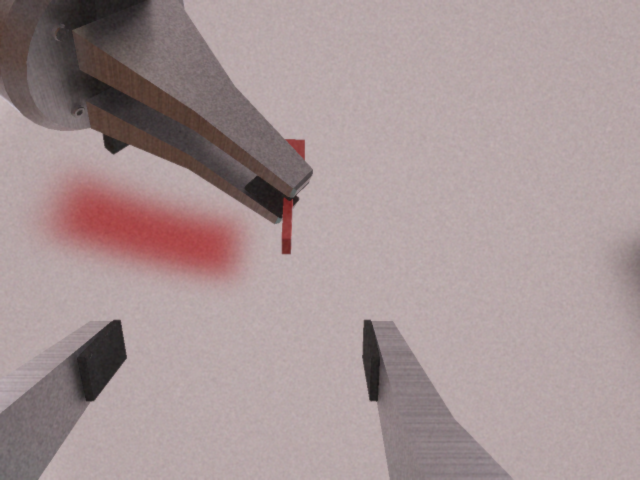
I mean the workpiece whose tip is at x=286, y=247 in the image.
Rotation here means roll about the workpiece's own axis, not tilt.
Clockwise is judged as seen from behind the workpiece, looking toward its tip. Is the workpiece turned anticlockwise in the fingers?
no

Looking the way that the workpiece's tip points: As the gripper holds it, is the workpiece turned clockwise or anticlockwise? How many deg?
16 deg clockwise
